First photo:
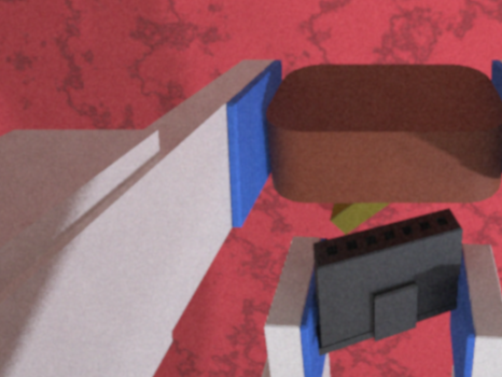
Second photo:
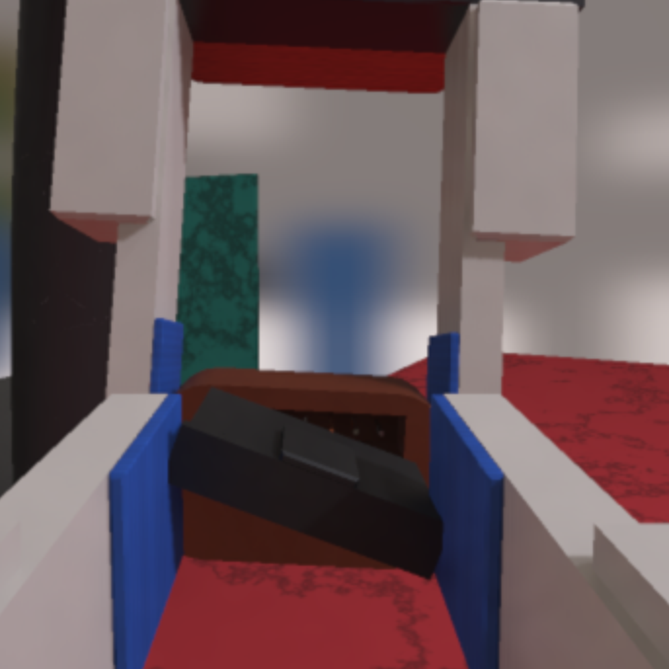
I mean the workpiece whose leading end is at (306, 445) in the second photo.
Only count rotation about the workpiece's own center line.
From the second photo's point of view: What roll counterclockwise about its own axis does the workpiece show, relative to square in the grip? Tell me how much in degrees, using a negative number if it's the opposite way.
-21
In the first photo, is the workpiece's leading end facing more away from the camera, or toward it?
Toward
